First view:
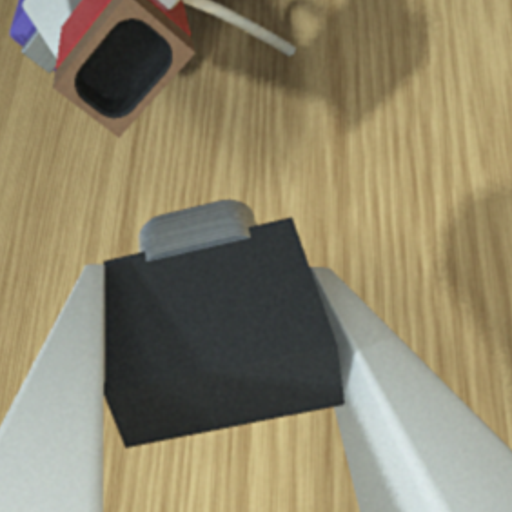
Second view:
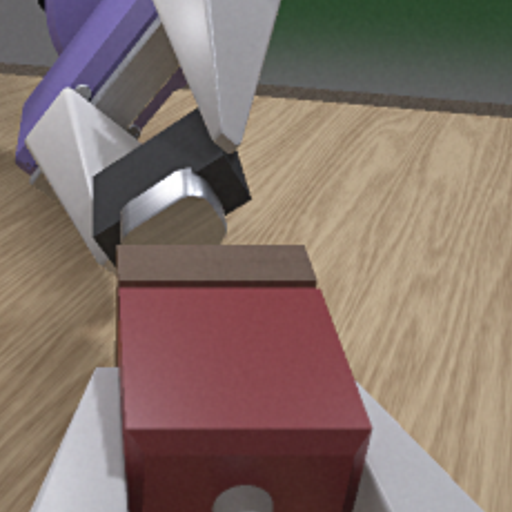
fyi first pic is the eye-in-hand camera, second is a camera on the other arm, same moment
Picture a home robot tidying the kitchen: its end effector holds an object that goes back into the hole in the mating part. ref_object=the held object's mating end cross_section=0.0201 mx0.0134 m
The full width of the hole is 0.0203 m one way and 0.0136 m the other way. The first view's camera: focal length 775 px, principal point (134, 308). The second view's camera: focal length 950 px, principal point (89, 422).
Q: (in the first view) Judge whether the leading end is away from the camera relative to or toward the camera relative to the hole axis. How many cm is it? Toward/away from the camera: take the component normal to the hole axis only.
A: 1.16 cm away
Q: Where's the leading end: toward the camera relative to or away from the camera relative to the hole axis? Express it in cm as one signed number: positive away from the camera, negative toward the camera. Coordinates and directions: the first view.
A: 1.16
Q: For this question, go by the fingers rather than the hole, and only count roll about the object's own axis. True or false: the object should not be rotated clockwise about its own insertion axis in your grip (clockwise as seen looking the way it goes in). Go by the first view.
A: False
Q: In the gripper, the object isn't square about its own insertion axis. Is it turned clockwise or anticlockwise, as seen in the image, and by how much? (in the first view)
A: anticlockwise, 17°
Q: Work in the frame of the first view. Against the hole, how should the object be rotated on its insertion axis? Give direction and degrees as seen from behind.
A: Anticlockwise 35°
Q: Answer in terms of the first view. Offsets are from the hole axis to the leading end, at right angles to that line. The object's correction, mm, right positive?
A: -10.9 mm
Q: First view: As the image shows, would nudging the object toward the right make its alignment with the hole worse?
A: Yes
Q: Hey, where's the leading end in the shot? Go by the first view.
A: (198, 237)
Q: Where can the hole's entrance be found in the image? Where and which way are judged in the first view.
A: (123, 70)
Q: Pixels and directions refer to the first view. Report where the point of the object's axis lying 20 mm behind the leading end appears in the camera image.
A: (210, 310)
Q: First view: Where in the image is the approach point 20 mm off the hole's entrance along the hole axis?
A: (124, 109)
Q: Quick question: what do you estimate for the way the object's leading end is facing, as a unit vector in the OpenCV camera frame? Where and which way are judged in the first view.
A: [-0.03, -0.62, 0.78]
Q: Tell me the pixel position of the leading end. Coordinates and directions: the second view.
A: (174, 238)
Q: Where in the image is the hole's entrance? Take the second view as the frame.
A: (205, 304)
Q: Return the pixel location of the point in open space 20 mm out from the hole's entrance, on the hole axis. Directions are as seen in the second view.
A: (193, 238)
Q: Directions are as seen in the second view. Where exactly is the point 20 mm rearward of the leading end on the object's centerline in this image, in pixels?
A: (167, 194)
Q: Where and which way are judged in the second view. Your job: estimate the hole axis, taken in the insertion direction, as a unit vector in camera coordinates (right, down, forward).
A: [0.00, 0.62, -0.78]
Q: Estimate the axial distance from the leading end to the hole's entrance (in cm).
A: 5.04
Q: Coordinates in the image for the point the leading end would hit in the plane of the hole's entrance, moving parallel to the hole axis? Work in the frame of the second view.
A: (197, 393)
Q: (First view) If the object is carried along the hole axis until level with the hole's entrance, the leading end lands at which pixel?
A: (177, 114)
